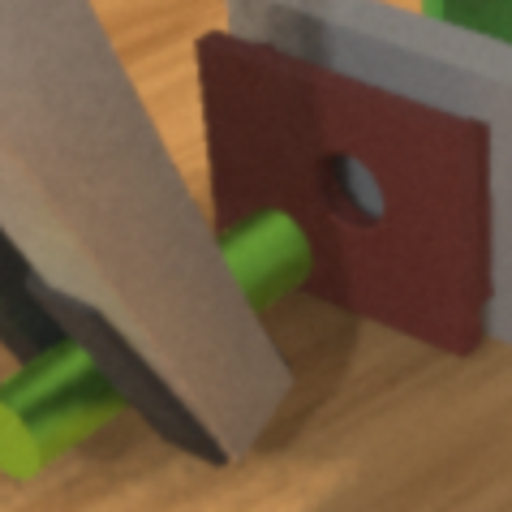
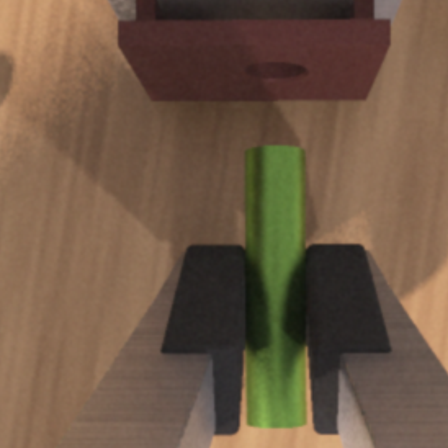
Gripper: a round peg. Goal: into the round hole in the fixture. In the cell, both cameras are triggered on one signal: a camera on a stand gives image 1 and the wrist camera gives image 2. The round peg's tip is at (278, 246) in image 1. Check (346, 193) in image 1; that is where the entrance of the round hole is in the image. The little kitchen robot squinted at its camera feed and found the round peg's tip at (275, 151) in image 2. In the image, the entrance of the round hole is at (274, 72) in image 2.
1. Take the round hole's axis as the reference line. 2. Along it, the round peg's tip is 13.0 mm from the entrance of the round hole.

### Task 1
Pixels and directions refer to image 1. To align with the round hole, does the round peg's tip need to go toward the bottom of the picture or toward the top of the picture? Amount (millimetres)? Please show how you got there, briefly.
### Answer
Tip at (278, 246), round hole at (346, 193)
Gap along the axis ≈ 13.0 mm
Pushed straight in, it lands at (347, 198)
Its miss has a component of 4.7 px toward the bottom of the picture
Scale that way ≈ 8.2 px/mm
Offset = 4.7 / 8.2 = 0.6 mm
=> Up, 0.6 mm
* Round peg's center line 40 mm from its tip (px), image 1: (39, 413)
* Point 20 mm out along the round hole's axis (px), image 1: (239, 267)
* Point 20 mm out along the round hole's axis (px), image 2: (275, 192)
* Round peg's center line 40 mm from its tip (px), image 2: (276, 391)
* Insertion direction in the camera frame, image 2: [-0.01, -1.00, 0.02]
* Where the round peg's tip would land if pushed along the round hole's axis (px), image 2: (274, 74)
